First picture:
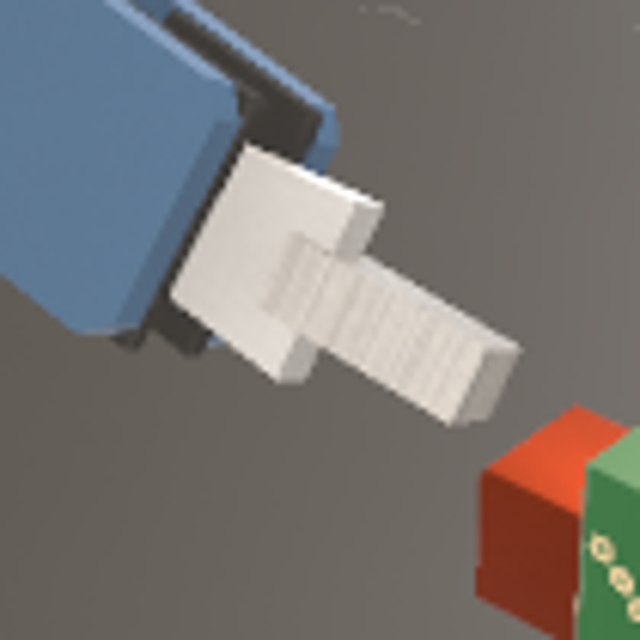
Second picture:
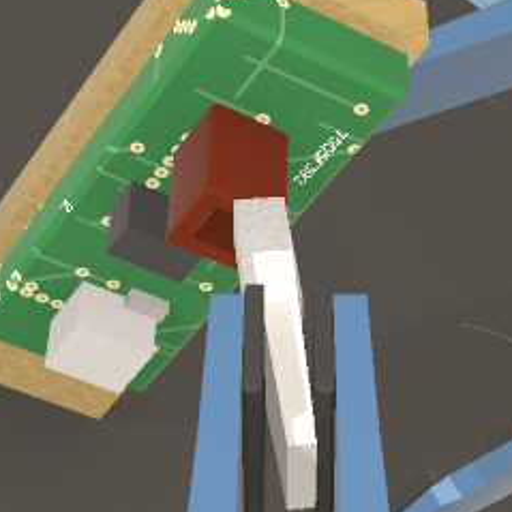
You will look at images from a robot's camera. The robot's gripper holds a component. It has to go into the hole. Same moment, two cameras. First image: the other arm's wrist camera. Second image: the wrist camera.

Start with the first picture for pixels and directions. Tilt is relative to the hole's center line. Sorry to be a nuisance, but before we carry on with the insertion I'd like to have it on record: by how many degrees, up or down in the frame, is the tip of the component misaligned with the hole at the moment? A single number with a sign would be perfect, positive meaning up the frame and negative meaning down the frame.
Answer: -5°
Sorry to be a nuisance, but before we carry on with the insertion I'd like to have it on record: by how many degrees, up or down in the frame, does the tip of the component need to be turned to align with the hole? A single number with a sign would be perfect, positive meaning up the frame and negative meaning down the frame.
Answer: +5°
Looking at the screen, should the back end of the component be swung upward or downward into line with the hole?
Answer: downward
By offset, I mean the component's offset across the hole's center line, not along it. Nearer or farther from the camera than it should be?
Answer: nearer
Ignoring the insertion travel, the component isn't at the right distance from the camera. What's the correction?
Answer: Move it farther from the camera.
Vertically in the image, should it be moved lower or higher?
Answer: Lower
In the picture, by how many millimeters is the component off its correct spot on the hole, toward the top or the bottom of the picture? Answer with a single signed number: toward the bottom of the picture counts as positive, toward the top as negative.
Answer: -5.2 mm
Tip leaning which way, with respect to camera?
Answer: Away from the camera.
